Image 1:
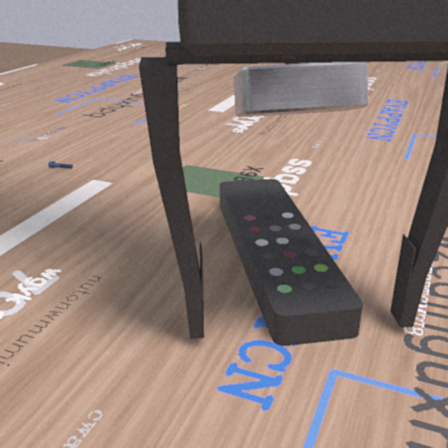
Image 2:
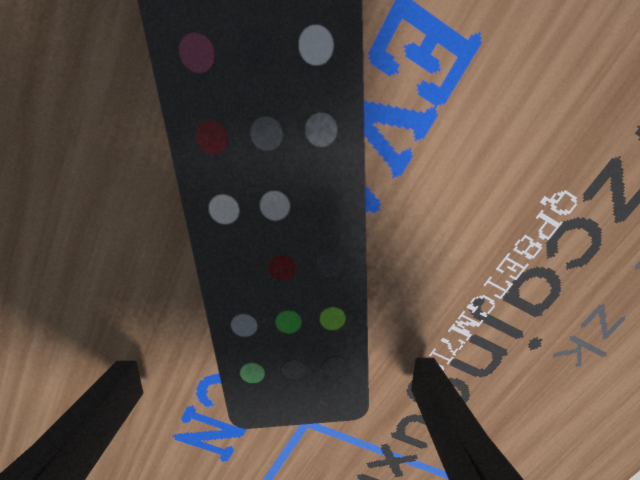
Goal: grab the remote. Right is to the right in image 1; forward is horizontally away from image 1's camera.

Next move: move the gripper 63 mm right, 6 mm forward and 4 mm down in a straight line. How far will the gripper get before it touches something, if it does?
About 32 mm
